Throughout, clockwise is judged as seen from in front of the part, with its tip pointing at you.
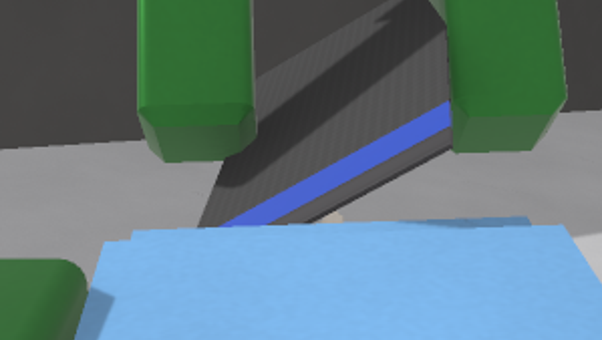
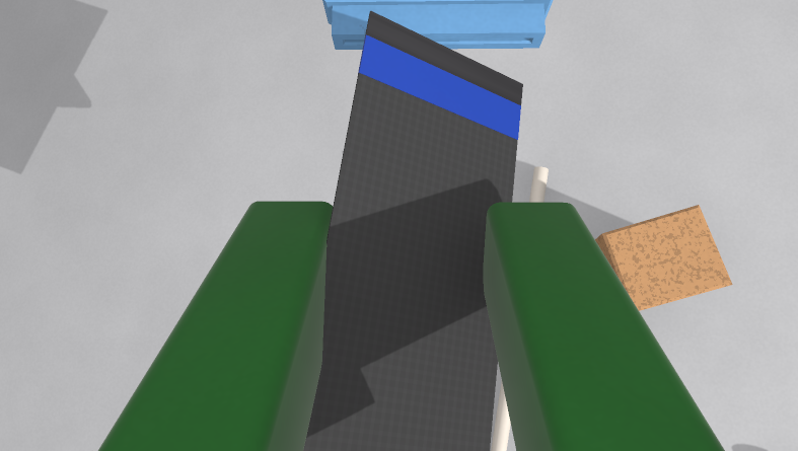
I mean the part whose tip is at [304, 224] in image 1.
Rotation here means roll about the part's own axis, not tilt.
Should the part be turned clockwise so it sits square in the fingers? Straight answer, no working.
yes
